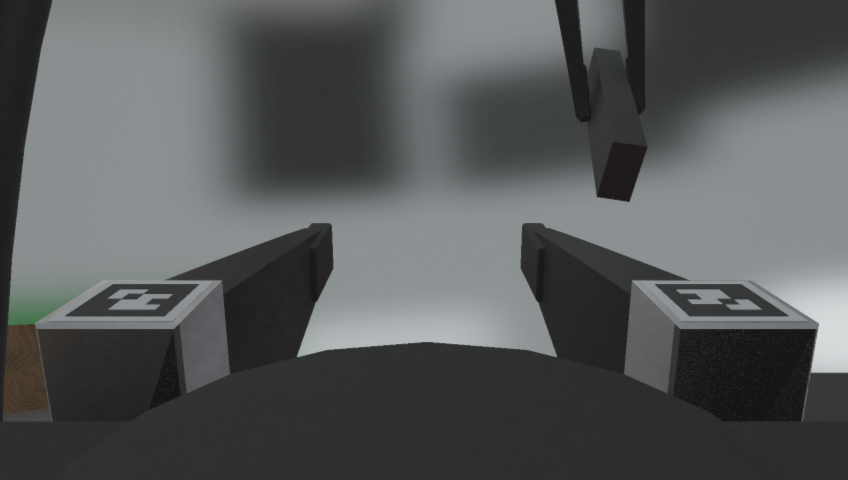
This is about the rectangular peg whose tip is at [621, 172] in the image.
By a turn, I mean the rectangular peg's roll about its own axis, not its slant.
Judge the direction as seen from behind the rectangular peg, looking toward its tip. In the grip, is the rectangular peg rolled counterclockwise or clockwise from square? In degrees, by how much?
counterclockwise, 19 degrees

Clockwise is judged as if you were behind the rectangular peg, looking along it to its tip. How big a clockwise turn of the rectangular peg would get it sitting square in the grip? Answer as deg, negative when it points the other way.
+19

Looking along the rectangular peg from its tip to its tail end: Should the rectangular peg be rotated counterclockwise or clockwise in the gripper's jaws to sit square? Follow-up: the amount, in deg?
counterclockwise, 19 degrees

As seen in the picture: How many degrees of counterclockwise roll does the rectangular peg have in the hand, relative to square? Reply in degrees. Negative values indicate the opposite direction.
-19
